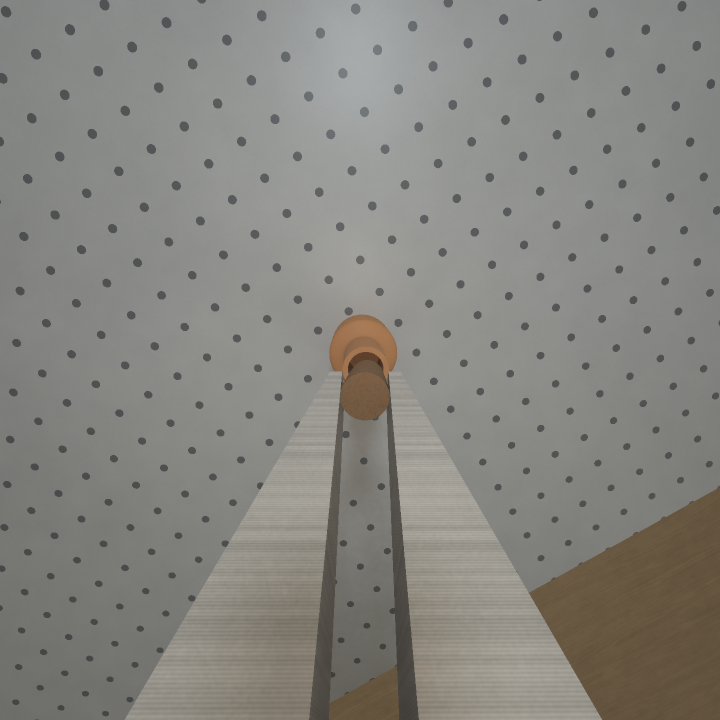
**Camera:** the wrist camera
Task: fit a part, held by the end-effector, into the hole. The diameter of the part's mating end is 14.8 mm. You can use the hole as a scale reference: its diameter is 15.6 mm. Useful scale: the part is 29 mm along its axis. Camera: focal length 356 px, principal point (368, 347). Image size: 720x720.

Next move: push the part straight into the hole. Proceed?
No. Tilt the part's back end 4 degrees right, pivoting on its leading end. Move the part 1.0 mm down in the image. Then push it straight in.
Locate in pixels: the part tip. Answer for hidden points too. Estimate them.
(367, 376)
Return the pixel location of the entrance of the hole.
(365, 369)
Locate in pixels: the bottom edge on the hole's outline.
(365, 386)
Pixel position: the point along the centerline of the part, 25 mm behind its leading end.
(365, 393)
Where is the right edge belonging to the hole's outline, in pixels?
(383, 369)
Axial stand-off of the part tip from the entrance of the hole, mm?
Can't tell exactly from nearly end-on: roughly 6 to 22 mm. A side view would settle it.
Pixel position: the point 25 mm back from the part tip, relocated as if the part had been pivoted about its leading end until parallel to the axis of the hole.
(370, 395)
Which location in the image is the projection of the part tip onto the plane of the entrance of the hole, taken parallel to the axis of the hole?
(365, 367)
